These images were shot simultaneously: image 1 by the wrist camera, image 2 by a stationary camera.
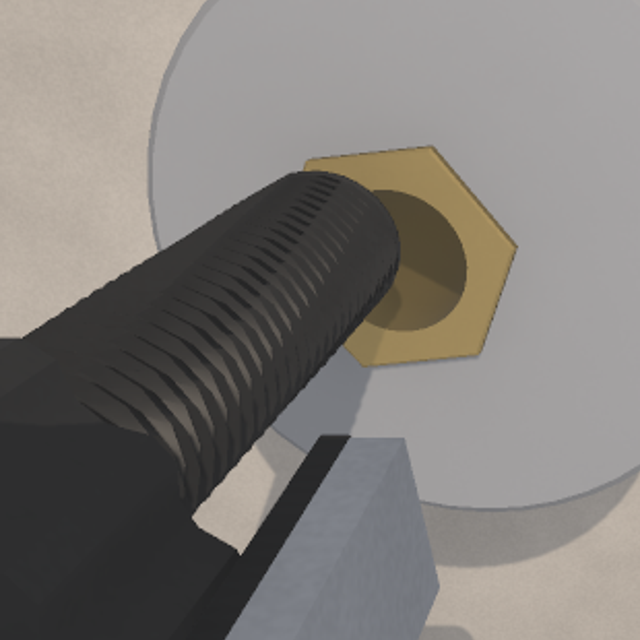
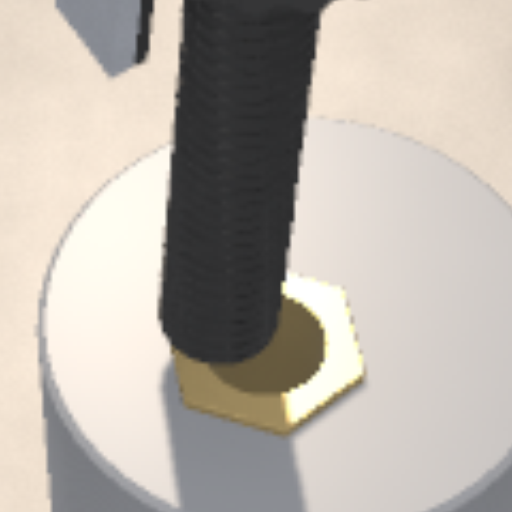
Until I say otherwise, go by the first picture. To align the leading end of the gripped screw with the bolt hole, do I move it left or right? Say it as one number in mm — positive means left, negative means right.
-6
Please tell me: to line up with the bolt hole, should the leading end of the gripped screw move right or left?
Right
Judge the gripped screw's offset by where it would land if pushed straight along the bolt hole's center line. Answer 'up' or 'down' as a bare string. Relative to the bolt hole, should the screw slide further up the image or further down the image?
down
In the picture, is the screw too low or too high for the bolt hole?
It's too high in the picture.
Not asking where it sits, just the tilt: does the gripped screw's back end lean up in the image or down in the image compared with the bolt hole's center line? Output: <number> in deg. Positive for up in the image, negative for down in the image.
-1.0
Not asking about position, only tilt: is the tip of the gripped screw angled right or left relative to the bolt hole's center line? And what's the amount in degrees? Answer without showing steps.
3.2° left
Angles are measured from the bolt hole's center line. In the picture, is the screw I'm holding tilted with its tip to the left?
Yes
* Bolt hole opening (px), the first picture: [394, 262]
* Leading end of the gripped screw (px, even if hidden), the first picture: [329, 241]
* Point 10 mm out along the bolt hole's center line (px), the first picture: [372, 280]
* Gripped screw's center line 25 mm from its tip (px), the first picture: [266, 294]
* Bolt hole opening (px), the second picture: [264, 343]
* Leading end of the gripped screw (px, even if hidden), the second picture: [218, 318]
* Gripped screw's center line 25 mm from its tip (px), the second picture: [228, 223]
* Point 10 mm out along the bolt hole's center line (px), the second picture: [266, 307]
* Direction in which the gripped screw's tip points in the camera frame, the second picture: [-0.06, 0.56, 0.83]
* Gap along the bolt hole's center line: 7 mm
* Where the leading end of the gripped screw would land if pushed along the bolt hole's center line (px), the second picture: [217, 341]
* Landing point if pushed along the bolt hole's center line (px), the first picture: [345, 230]
